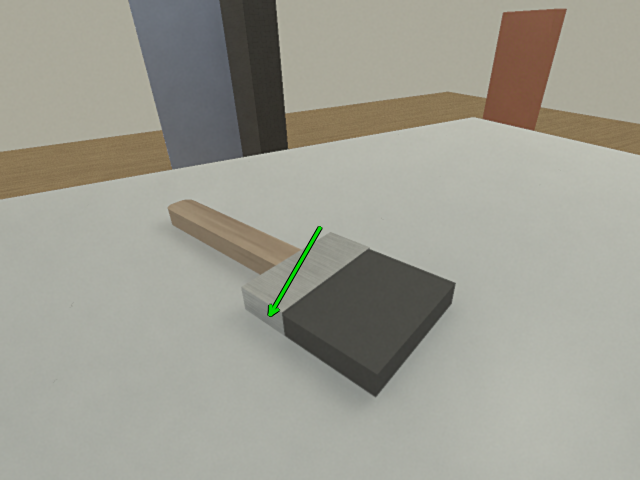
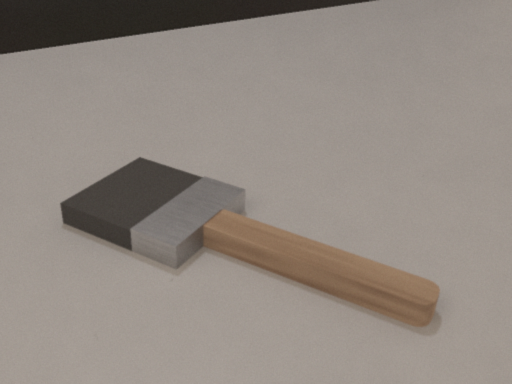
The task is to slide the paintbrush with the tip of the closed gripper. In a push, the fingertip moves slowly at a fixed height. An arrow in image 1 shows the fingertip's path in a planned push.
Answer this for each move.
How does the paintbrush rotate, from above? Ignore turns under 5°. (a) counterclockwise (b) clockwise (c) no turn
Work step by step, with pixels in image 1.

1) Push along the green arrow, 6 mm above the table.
Center of mass: (297, 270)
Path: (319, 227) to (270, 314)
Looking along the push, its line passes 1 mm right of the center of mass.
The fingertip meets that side 65° from head-on, so it slides along it, and the force ends up right of the center of mass.
That turns it counterclockwise.
Answer: a
